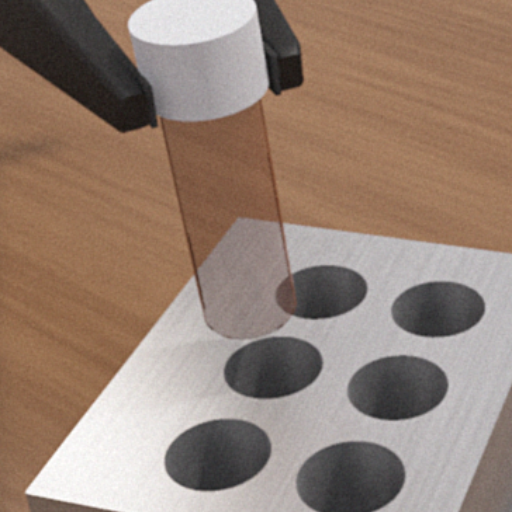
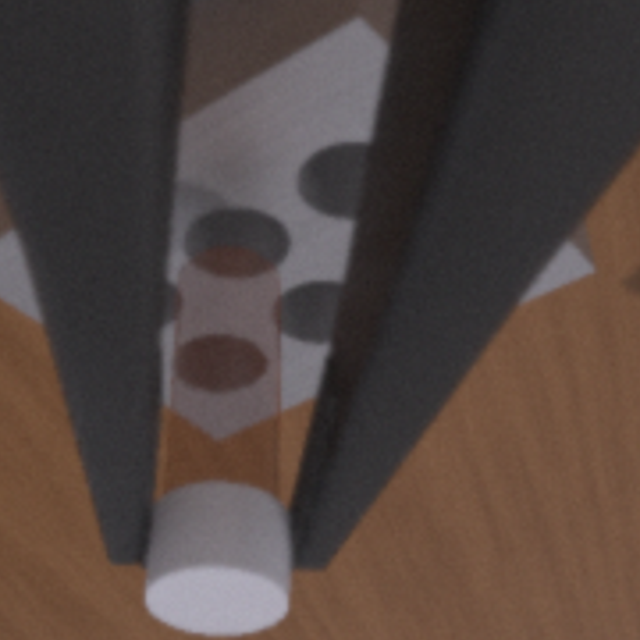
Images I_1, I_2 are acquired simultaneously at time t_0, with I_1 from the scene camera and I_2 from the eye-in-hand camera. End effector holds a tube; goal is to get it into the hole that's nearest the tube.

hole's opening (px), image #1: [273, 366]
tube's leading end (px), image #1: [251, 313]
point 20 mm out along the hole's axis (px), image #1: [257, 253]
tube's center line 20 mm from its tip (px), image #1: [228, 197]
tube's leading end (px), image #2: [229, 277]
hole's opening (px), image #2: [236, 243]
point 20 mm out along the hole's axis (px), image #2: [239, 361]
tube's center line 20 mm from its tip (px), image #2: [225, 402]
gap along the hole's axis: 8.4 mm
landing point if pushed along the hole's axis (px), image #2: [228, 229]
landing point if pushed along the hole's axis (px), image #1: [258, 359]

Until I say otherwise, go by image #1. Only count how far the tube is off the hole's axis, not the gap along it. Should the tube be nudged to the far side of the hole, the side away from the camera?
No

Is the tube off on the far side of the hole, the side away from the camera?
Yes

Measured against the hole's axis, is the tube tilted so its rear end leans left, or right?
left

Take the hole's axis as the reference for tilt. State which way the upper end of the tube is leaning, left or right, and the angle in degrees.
Left, 2.2 degrees

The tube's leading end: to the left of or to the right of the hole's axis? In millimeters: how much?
2.0 mm left

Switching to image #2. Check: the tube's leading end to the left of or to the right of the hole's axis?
left

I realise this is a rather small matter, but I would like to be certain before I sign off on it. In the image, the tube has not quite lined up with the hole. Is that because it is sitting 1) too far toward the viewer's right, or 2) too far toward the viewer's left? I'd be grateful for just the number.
2
